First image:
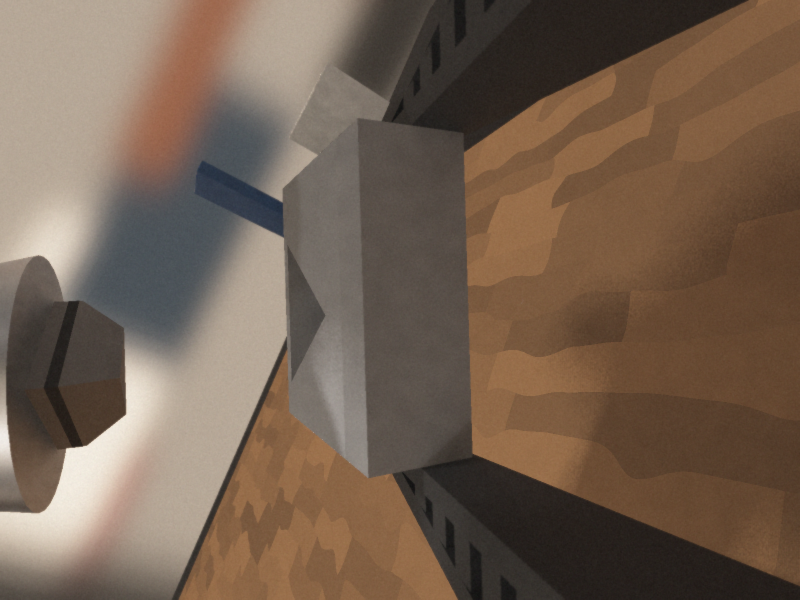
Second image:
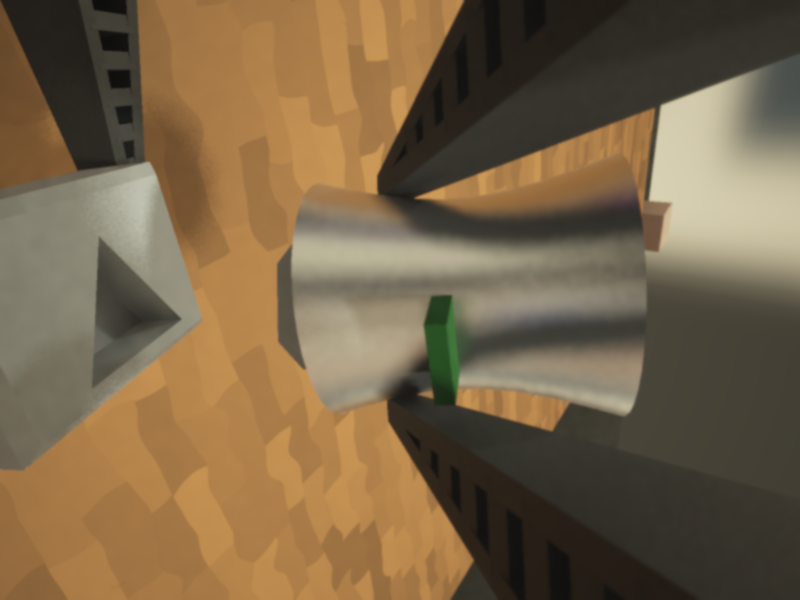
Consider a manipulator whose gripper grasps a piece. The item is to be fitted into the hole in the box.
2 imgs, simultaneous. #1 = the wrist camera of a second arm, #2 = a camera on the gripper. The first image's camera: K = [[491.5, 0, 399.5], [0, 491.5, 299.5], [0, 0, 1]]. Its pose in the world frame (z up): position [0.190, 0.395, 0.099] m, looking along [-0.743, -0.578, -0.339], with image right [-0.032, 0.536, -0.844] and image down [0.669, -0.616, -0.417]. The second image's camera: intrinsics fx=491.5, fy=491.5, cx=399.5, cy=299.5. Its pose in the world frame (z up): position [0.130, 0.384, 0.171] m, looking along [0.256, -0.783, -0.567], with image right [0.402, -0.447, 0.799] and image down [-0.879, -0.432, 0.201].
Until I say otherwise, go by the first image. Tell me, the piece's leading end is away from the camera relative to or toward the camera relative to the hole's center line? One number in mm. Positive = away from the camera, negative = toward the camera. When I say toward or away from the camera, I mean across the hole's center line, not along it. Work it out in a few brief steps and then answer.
The first image: tip at (123, 373), hole at (299, 313)
The second image: tip at (287, 303), hole at (128, 314)
Let g be the gap along the axis, d the offset away from the first image's camera, and s the offset downward in the first image
s ≈ 7.6 mm
In the first image it looks 26.2 mm out along the axis: 0.97 g + 0.25 d - 0.01 s = 26.2
In the second image it looks -0.7 mm across the axis (down is positive): 0.88 d - 0.47 s = -0.7
Solving: g = 26.2 mm, d = 3.3 mm
Answer: 3.3

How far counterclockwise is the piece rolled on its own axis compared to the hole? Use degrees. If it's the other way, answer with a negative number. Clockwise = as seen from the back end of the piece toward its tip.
2
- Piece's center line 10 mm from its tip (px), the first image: (42, 379)
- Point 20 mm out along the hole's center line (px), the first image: (168, 319)
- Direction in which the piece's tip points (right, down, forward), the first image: [0.90, -0.03, 0.44]
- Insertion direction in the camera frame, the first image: [0.90, -0.03, 0.44]
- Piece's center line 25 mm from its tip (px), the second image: (423, 297)
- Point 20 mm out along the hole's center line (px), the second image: (230, 310)
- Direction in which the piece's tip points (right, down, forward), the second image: [-0.97, 0.04, 0.22]
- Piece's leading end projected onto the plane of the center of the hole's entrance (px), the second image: (161, 309)
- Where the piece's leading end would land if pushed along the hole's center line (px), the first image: (296, 358)
